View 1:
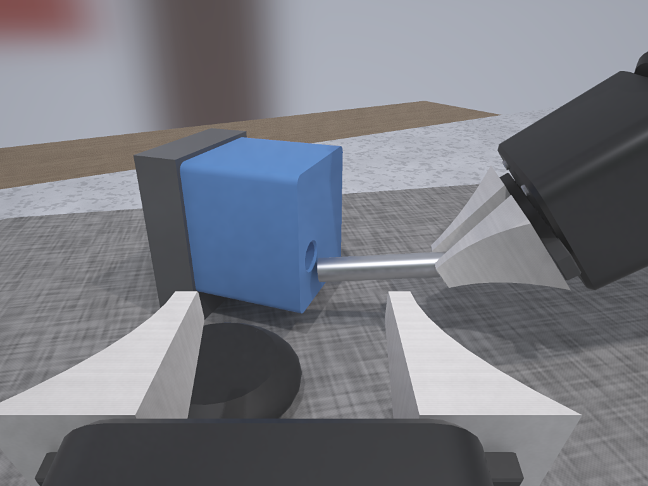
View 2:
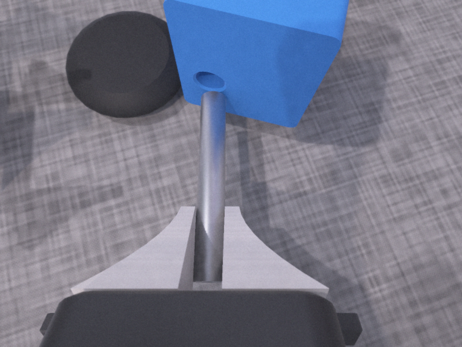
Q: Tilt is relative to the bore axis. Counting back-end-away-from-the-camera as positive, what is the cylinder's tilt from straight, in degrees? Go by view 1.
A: 9 degrees
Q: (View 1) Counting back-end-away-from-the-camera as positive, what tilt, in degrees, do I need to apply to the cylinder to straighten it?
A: -9 degrees
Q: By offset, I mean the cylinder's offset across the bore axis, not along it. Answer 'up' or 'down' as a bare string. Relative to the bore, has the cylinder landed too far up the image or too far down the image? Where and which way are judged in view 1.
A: down
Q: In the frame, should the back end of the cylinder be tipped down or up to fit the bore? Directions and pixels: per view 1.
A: down
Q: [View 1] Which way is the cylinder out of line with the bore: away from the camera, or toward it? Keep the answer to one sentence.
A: It is out of line away from the camera.
